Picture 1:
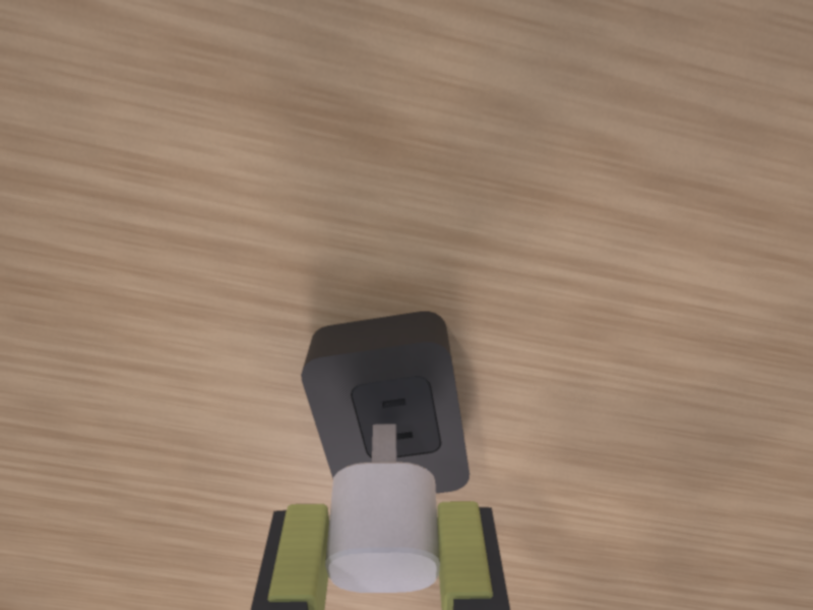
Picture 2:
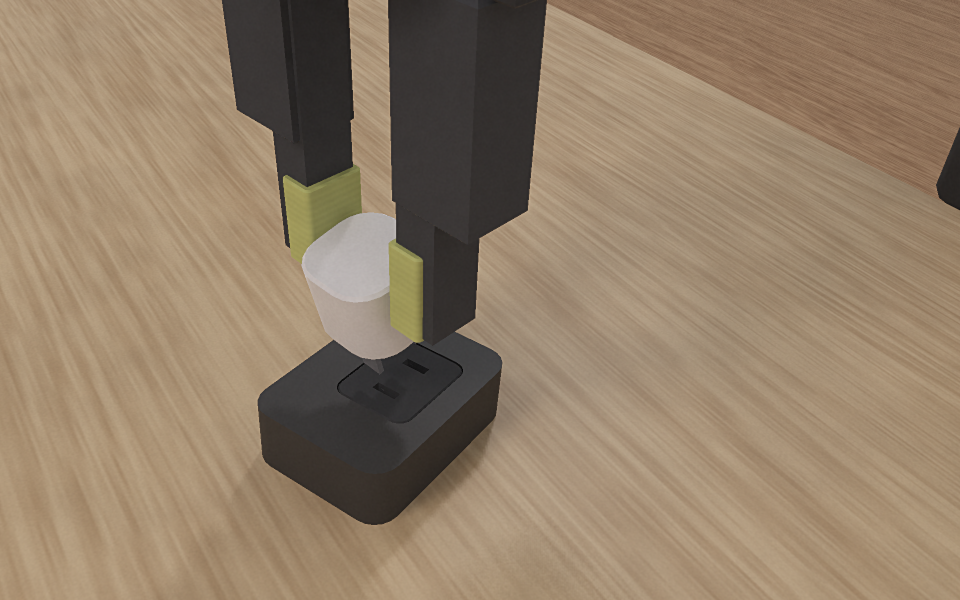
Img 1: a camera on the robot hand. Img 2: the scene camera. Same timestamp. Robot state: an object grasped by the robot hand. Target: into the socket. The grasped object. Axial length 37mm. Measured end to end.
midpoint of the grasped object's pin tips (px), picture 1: (385,437)
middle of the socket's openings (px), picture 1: (397,420)
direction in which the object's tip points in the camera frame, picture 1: [-0.01, -0.68, 0.73]
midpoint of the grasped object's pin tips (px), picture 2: (391,352)
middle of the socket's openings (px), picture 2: (401,378)
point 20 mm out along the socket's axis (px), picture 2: (403,318)
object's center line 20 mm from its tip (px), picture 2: (377,302)
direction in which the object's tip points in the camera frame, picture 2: [0.11, 0.67, 0.74]
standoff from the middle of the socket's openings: 0.007 m
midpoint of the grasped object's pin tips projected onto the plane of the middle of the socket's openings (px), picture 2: (391,372)
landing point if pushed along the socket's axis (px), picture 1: (385,421)
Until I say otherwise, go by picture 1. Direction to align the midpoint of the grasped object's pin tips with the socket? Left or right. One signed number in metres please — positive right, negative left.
+0.003
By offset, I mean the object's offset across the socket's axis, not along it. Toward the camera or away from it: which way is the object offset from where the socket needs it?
Away
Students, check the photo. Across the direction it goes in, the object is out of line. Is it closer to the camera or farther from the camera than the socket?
Farther
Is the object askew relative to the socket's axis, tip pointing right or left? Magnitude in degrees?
1.2° left
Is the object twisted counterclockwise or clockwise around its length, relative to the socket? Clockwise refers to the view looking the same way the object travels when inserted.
clockwise
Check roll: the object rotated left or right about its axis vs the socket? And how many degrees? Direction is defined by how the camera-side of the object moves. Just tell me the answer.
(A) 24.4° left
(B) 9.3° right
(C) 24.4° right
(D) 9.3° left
B
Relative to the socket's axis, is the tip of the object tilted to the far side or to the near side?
near side
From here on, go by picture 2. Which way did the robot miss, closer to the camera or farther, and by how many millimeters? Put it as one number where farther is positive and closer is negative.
+2 mm
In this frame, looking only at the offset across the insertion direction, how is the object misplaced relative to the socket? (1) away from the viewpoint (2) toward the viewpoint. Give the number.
1
